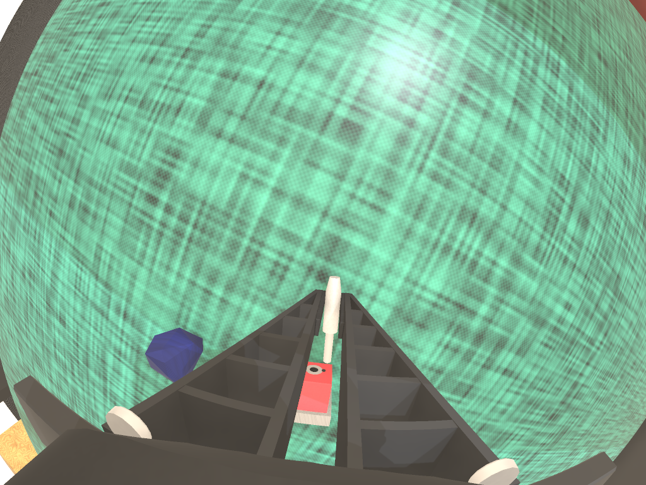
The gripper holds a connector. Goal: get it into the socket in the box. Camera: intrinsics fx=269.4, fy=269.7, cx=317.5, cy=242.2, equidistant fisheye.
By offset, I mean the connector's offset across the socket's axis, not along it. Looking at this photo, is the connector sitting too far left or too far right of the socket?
It's sitting too far right.

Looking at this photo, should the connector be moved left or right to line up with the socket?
It should be moved left.

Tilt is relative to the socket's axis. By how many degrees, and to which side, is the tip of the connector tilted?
2° to the right

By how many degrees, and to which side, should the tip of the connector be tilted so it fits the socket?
2° to the left

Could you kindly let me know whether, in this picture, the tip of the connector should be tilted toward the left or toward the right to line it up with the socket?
The tip should be tilted toward the left.
